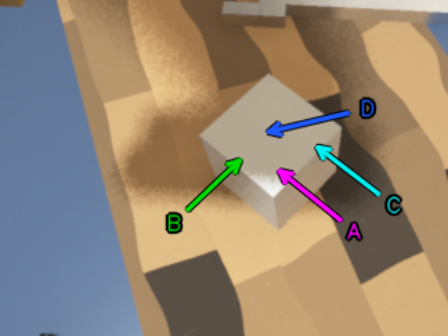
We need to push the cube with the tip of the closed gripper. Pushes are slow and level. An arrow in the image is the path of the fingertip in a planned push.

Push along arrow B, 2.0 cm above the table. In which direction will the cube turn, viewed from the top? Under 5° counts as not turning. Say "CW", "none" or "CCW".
CW
